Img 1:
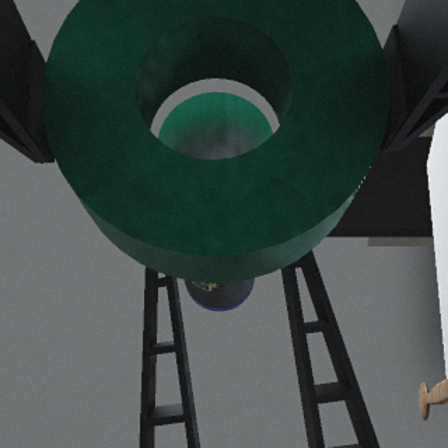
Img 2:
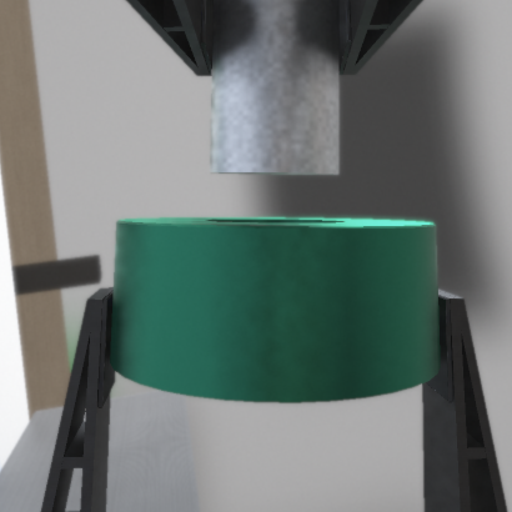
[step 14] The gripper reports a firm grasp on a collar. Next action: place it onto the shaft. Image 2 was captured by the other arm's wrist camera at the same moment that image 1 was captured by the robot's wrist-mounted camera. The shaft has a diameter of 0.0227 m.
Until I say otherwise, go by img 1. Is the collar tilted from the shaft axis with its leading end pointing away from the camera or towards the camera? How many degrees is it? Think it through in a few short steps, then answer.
Leading end at (215, 138)
20 mm back along its center line: (213, 90)
If it were straight, that would be at (213, 87)
The difference has a component of 3.3 px towards the camera
At about 5.79 px/mm, that's 3.3 / 5.79 = 0.6 mm
Its tail end leans asin(0.6 / 20) = 2° that way, so its leading end points away from the camera
Answer: 2 deg away
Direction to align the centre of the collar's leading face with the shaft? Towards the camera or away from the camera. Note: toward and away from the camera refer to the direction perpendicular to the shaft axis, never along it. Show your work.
Img 1: leading end at (215, 138), shaft at (215, 144)
Img 2: leading end at (275, 220), shaft at (274, 173)
Let g be the gap along the axis, d the offset away from img 1's camera, and s the offset to the right in img 1
s ≈ -0.1 mm
In img 1 it looks 1.2 mm out along the axis: 0.39 g + 0.92 d = 1.2
In img 2 it looks 8.0 mm out along the axis: 1.0 g + 0.02 d = 8.0
Solving: g = 8.0 mm, d = -2.1 mm
Answer: away
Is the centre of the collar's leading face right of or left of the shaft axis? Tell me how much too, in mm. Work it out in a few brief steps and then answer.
Leading end at (215, 138), shaft at (215, 144)
Gap along the axis ≈ 8.1 mm
Pushed straight on, it lands at (215, 155)
Its miss has a component of 0.3 px left
Scale that way ≈ 5.2 px/mm
Offset = 0.3 / 5.2 = 0.1 mm
Answer: 0.1 mm left
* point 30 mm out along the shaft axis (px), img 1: (213, 69)
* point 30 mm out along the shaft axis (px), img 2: (272, 351)
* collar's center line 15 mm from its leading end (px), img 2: (274, 311)
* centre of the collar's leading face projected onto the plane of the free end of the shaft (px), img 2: (275, 173)
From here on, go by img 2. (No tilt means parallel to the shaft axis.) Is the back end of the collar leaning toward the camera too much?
Yes
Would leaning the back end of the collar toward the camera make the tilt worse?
Yes
